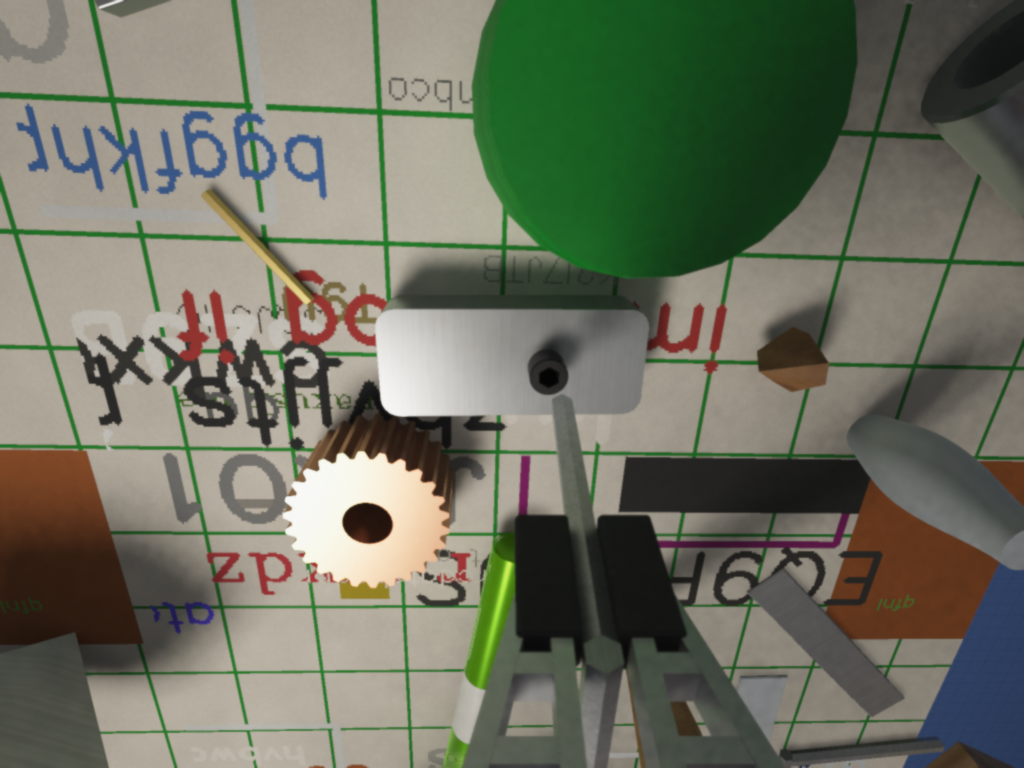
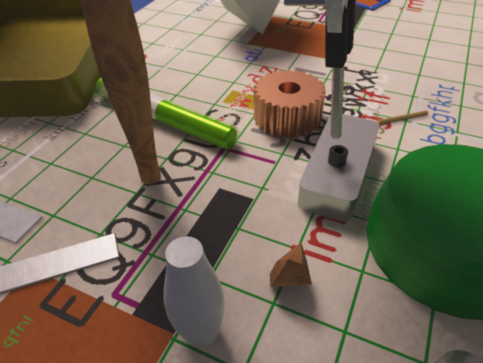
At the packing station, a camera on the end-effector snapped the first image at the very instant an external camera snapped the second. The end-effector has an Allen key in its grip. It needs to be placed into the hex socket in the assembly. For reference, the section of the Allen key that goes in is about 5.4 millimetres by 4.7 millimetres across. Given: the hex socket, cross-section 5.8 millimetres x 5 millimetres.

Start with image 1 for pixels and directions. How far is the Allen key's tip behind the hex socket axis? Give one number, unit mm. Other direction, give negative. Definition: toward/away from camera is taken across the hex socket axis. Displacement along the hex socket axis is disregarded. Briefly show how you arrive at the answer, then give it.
Image 1: tip at [561, 403], hex socket at [549, 377]
Image 2: tip at [335, 136], hex socket at [338, 150]
Let g be the gap along the axis, d the offset away from image 1's camera, and s the offset to the right in image 1
s ≈ 1.2 mm
In image 1 it looks 6.4 mm out along the axis: 0.39 g + 0.92 d - 0.01 s = 6.4
In image 2 it looks 6.5 mm out along the axis: 0.77 g - 0.11 d - 0.62 s = 6.5
Solving: g = 9.8 mm, d = 2.8 mm
=> 2.8
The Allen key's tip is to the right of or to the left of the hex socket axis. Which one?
Right
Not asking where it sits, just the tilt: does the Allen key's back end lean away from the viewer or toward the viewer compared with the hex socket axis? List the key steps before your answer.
If it were straight, the Allen key would be seen about 26° from end-on
It's seen about 32° from end-on
Its back end leans 32 - 26 = 6° away from the viewer, so its tip points toward the viewer
=> Away
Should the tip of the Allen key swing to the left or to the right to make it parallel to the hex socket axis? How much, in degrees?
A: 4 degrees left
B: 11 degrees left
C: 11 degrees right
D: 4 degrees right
A
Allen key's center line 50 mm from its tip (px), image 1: [587, 573]
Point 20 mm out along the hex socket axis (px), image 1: [559, 412]
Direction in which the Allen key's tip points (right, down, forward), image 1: [0.00, -0.49, 0.87]
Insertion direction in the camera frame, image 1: [-0.04, -0.38, 0.92]
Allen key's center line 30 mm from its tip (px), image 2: [337, 81]
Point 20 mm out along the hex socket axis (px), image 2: [344, 118]
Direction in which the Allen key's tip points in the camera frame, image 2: [0.12, 0.76, 0.63]
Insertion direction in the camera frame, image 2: [0.03, 0.71, 0.70]
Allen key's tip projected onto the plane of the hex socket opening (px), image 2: [333, 151]
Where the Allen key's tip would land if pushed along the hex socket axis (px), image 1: [556, 386]
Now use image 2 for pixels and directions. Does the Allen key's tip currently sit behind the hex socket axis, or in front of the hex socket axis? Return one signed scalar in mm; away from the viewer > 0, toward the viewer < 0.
-1.6
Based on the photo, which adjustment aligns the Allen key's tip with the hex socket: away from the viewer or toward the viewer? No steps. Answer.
Away
